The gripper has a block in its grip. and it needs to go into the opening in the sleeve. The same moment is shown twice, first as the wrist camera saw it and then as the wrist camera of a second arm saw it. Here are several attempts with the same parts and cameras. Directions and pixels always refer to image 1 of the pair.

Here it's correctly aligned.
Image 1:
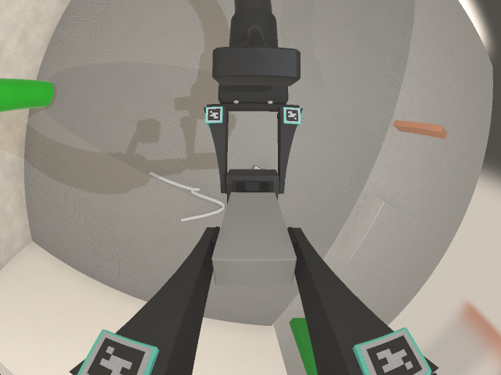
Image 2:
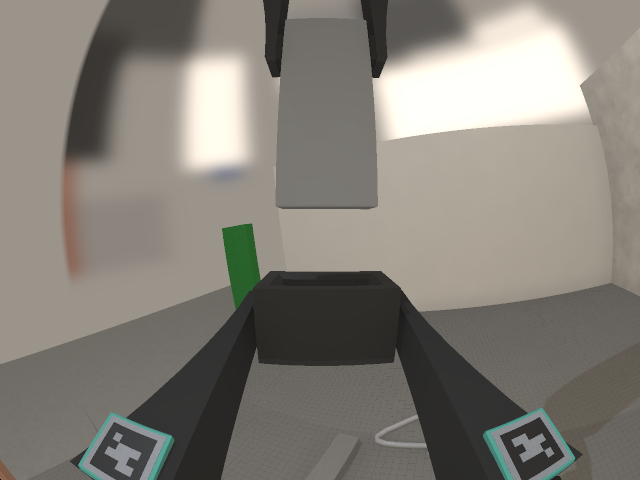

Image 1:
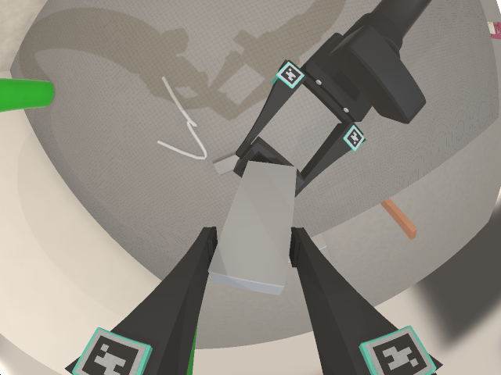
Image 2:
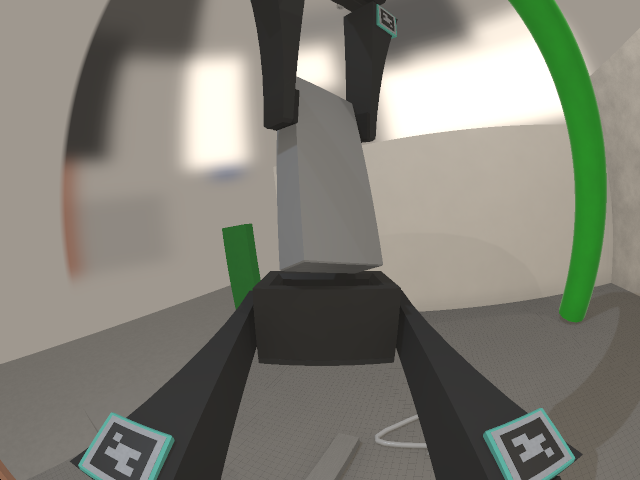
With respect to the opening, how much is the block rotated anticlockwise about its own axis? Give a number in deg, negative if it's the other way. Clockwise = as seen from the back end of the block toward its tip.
+37.1
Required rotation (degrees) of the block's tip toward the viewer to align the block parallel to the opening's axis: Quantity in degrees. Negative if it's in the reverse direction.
-18.4
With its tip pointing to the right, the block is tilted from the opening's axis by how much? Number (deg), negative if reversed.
+11.2
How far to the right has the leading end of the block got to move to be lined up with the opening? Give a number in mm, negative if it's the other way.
-2
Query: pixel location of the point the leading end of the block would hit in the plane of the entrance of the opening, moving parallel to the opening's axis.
(271,169)

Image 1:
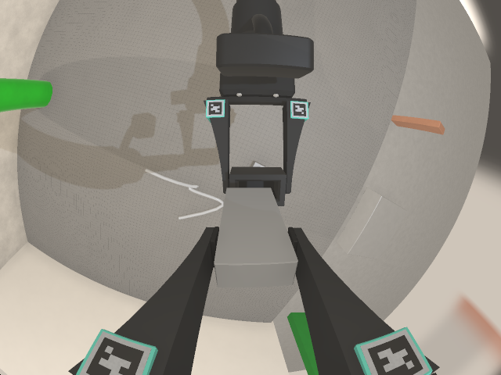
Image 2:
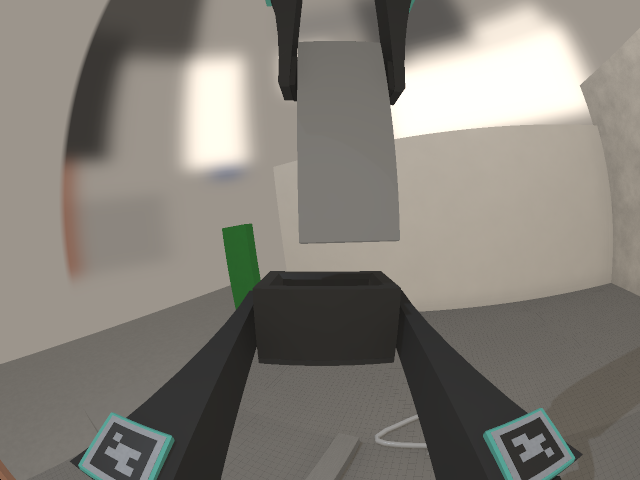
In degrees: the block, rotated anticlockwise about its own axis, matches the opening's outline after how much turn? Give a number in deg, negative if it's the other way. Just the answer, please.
+0.5
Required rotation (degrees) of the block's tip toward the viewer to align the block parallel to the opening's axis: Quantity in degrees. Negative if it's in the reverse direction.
-2.2
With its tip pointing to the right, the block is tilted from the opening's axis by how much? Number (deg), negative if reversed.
-1.4
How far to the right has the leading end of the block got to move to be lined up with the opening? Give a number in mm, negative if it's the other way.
+8
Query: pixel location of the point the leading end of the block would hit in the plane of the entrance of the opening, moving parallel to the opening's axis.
(248,190)

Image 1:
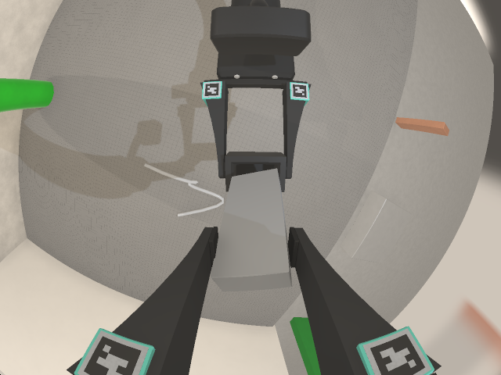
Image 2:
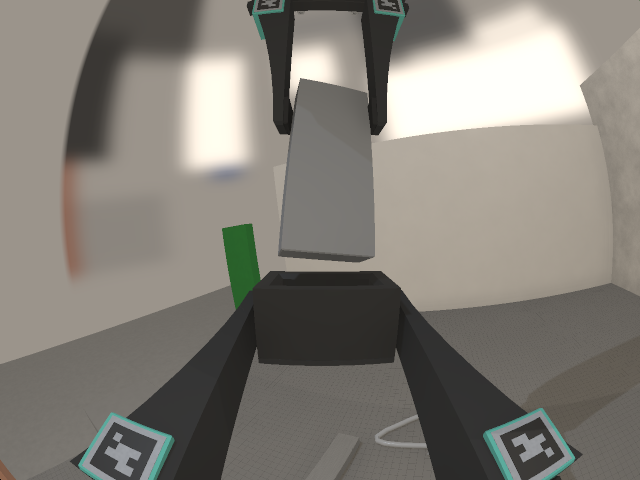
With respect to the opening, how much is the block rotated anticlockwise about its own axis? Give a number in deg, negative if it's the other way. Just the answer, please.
+13.7
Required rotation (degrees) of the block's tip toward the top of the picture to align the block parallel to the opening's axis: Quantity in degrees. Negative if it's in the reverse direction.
-17.4
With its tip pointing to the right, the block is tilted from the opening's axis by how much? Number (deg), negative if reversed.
+2.4
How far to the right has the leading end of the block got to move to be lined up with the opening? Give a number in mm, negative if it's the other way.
-1
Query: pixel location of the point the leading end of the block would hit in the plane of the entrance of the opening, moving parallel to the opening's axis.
(256,178)
